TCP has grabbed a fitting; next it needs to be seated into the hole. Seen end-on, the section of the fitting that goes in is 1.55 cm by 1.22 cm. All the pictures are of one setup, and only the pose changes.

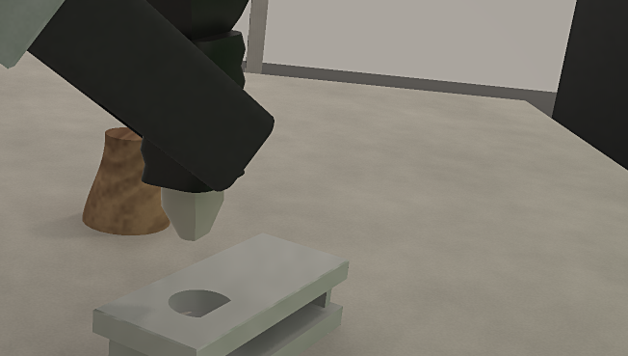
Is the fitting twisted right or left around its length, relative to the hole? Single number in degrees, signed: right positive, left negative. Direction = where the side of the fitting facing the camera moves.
4
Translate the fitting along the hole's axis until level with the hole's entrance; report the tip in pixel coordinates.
(189, 299)

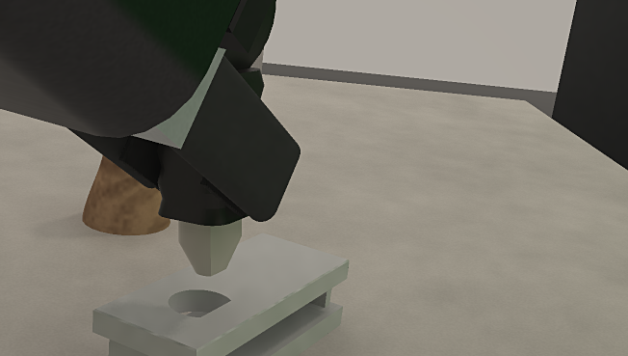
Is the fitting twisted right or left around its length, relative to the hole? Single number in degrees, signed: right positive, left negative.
0
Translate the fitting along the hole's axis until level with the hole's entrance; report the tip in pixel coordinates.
(208, 307)

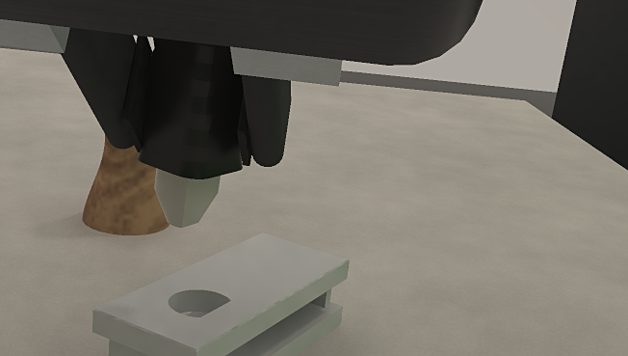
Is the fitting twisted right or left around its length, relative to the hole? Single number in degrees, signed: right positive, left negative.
-1
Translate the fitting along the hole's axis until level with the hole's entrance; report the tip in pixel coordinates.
(178, 297)

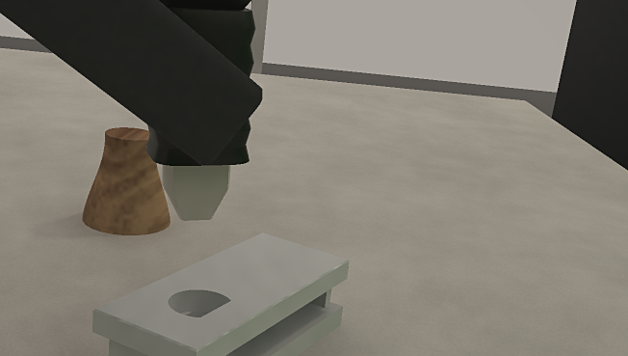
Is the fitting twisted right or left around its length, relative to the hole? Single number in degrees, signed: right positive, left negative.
-40
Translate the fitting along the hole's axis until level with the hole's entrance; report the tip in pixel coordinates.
(188, 307)

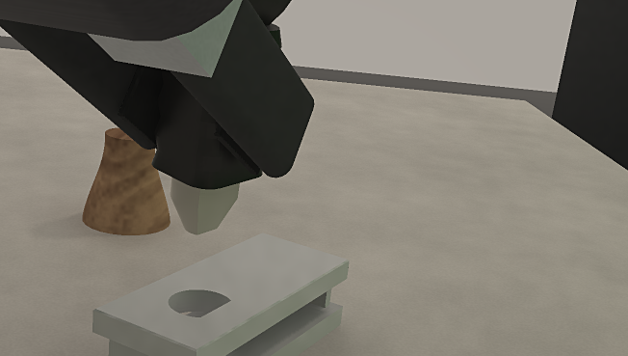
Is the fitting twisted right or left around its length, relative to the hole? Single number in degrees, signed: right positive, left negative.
-9
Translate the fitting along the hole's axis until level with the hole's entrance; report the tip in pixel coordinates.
(194, 313)
